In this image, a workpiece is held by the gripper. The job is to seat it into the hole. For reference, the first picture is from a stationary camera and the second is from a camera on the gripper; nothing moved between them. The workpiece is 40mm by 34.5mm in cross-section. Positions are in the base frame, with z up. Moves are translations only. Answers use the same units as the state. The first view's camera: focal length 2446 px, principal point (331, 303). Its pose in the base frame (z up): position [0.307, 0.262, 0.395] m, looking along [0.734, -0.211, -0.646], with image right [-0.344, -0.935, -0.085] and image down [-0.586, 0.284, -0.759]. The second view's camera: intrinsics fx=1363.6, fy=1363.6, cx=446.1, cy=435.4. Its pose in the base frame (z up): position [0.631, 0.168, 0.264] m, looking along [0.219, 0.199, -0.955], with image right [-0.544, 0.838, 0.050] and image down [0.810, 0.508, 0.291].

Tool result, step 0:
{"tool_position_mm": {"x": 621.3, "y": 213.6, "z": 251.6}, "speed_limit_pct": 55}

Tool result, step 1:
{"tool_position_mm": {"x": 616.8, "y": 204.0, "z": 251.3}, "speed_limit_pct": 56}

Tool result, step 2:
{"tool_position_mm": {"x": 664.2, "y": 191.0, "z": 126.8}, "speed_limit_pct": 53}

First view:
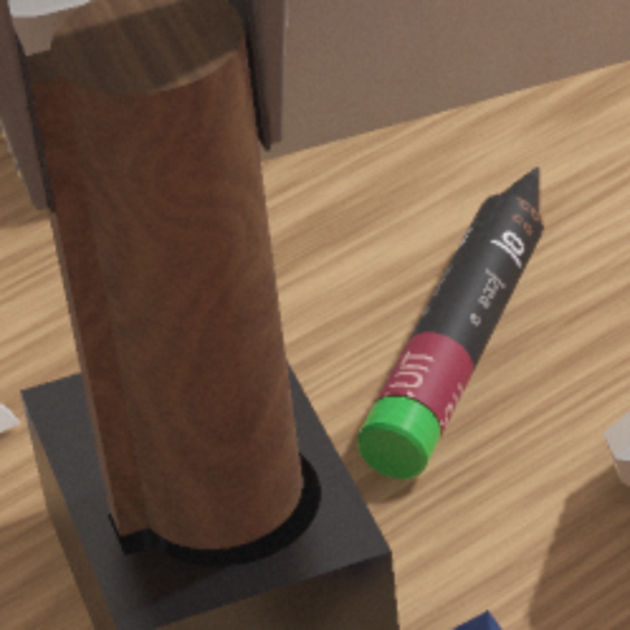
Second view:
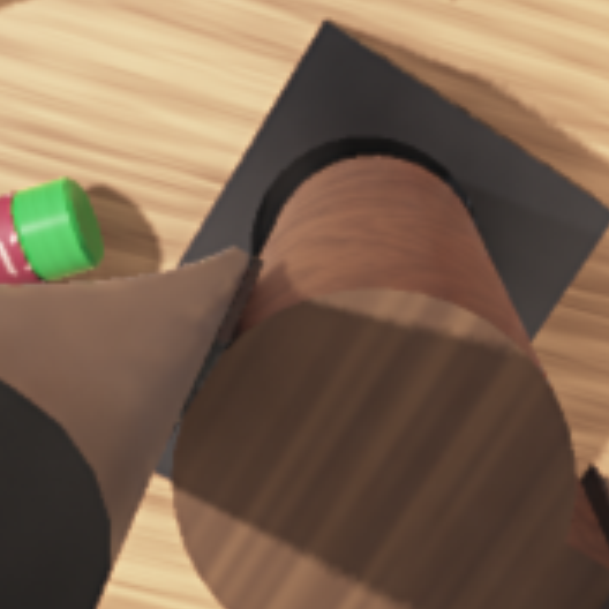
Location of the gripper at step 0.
{"x": 621.3, "y": 213.6, "z": 251.6}
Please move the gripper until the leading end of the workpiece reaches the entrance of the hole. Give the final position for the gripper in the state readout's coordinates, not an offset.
{"x": 664.2, "y": 189.3, "z": 122.9}
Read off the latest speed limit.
53%
